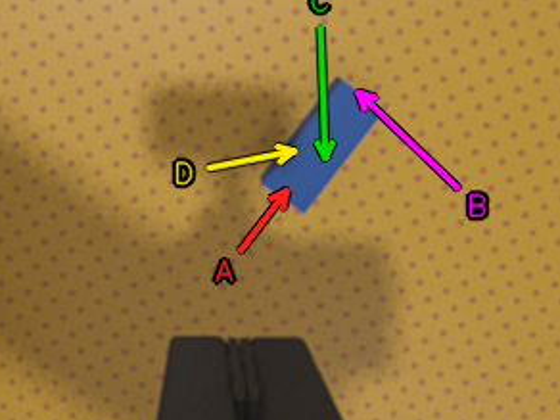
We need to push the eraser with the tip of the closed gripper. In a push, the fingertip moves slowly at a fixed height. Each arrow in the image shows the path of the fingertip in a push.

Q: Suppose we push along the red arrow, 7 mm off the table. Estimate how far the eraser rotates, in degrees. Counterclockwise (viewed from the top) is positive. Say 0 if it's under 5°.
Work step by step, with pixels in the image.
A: The push goes from [241, 250] to [286, 191].
In the image, it goes mostly up.
The center of mass is at [320, 144].
The push's line passes through the center of mass.
Pushing up, through the center of mass, slides it with almost no turn.
Answer: 0
